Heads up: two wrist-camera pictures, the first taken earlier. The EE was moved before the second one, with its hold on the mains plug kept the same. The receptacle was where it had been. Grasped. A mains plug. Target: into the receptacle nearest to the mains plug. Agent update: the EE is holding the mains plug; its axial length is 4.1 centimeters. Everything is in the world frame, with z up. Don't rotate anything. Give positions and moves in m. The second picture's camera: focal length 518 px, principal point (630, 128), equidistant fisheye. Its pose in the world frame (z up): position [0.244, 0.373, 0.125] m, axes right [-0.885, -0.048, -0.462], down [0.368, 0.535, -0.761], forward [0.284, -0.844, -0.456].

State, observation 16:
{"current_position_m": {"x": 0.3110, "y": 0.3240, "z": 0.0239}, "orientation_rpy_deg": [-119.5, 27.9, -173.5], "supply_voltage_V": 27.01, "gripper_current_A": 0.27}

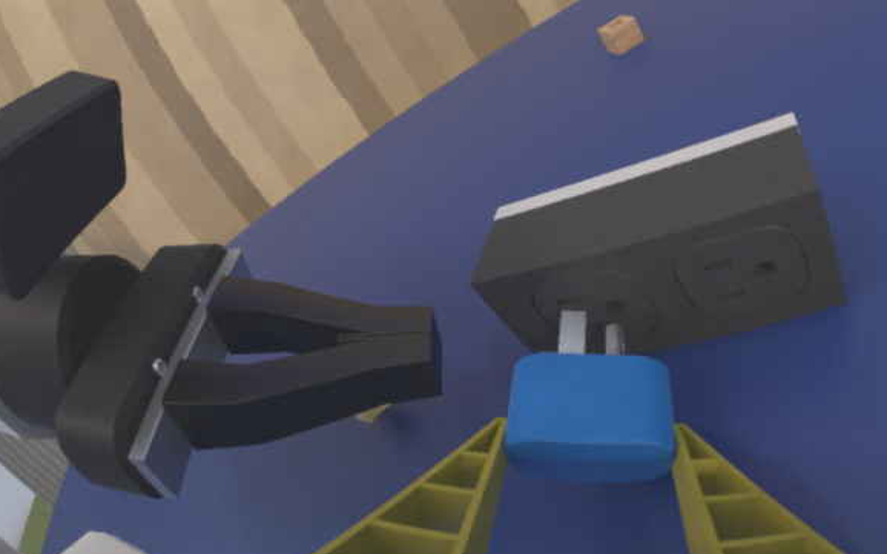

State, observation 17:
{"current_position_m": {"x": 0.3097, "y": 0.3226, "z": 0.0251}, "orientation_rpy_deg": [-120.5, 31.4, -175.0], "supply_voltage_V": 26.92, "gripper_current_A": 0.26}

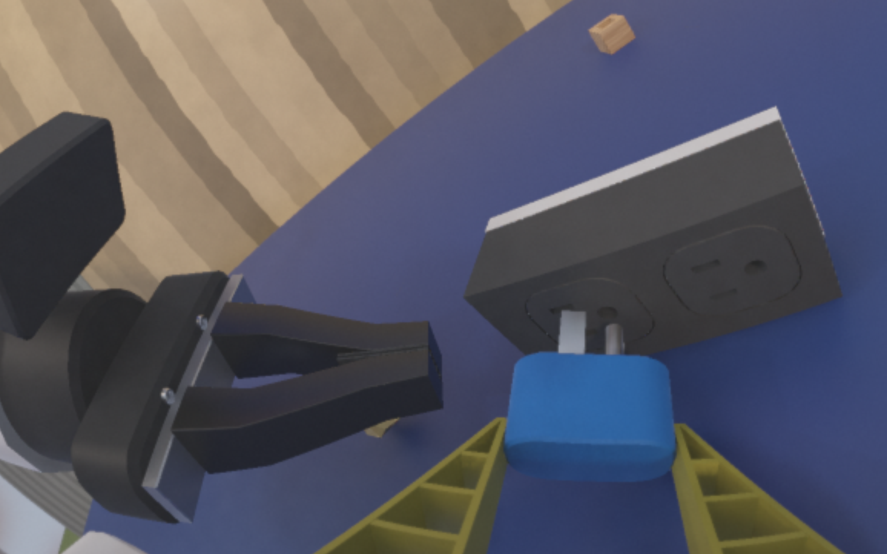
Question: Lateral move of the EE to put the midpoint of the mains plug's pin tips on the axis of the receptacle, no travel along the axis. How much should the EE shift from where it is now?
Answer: {"x": 0.0016, "y": 0.0000, "z": -0.0001}

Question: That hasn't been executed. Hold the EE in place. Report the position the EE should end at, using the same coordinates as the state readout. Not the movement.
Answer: {"x": 0.3097, "y": 0.3226, "z": 0.0251}

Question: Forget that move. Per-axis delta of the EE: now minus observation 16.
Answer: {"x": -0.0013, "y": -0.0014, "z": 0.0012}

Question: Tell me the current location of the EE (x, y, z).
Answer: {"x": 0.3097, "y": 0.3226, "z": 0.0251}
